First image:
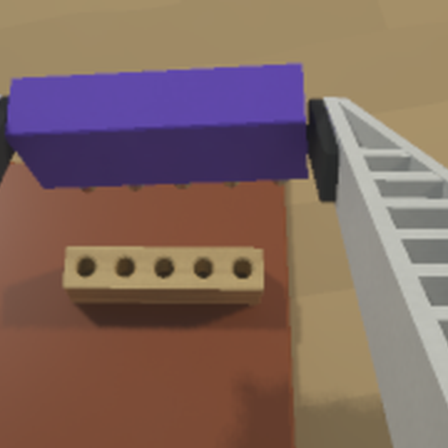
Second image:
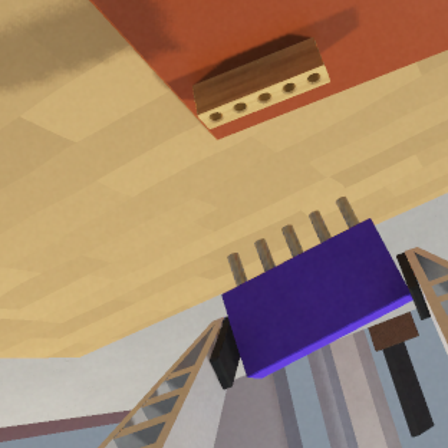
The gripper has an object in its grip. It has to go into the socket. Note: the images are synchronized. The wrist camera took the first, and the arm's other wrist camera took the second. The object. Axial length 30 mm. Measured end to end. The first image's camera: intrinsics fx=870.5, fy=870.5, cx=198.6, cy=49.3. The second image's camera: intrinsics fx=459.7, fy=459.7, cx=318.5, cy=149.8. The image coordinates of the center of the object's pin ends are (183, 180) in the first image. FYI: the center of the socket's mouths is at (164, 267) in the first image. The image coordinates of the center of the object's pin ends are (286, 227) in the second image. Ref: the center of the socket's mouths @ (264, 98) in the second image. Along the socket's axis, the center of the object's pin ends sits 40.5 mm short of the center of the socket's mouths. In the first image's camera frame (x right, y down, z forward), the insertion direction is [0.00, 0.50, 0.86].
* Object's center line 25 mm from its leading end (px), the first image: (158, 114)
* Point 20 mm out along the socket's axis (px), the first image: (160, 236)
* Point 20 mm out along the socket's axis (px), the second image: (280, 153)
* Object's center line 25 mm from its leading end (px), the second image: (325, 318)
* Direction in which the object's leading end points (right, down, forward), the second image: [-0.40, -0.77, 0.50]
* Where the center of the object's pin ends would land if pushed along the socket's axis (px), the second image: (254, 108)
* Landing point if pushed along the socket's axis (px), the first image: (185, 254)

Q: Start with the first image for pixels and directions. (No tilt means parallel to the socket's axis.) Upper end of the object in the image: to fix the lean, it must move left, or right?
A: right

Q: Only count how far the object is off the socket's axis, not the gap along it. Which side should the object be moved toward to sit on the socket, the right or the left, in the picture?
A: left

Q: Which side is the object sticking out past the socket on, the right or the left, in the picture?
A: right

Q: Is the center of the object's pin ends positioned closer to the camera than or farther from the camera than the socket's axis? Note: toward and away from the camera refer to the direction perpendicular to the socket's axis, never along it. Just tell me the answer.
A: Farther

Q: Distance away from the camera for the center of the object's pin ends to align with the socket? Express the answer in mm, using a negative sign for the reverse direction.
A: -2.4
